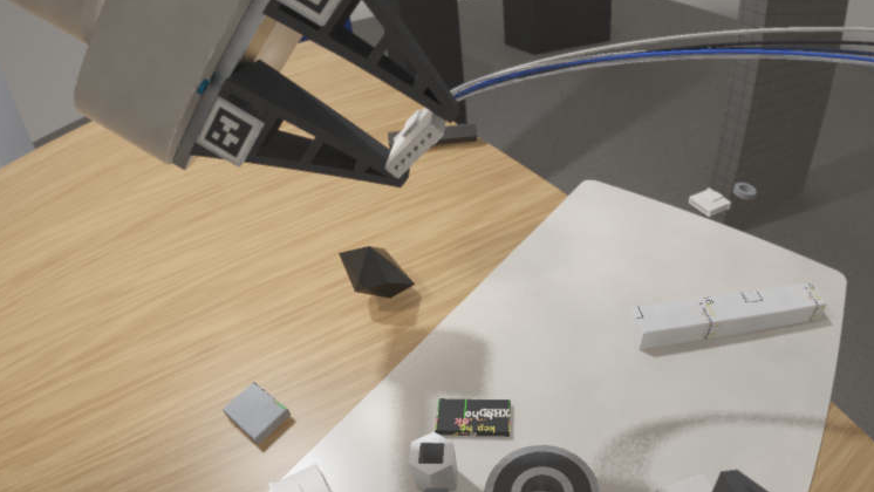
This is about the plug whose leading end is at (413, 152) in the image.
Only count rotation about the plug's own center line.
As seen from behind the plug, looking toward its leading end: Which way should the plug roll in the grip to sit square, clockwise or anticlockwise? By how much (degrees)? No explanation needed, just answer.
clockwise, 6.9°
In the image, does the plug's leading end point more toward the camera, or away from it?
toward
